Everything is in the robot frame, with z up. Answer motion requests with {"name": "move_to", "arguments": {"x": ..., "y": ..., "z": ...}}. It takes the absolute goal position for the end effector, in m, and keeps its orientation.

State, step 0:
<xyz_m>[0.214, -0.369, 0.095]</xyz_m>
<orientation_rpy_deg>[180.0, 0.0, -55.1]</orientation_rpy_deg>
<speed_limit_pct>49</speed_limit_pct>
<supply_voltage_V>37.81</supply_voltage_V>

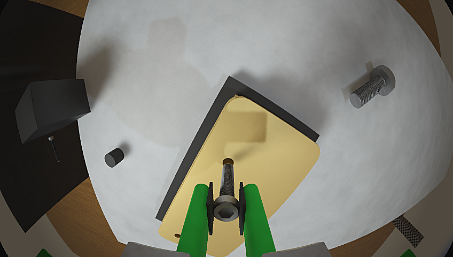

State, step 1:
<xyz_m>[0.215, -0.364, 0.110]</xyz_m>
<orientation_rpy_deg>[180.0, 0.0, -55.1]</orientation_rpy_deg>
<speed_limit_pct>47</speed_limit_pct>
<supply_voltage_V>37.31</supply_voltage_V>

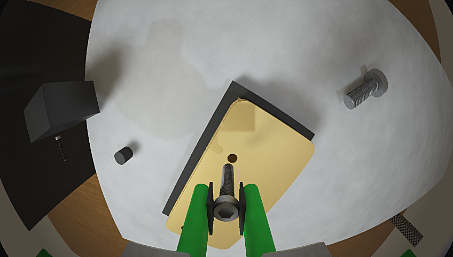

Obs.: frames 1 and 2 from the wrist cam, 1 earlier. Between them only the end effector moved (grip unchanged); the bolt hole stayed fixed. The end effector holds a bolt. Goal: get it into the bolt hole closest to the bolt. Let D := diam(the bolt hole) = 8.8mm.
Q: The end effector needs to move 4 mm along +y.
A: {"name": "move_to", "arguments": {"x": 0.215, "y": -0.360, "z": 0.110}}
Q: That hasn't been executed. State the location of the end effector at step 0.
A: [0.214, -0.369, 0.095]
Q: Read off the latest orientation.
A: [180.0, 0.0, -55.1]
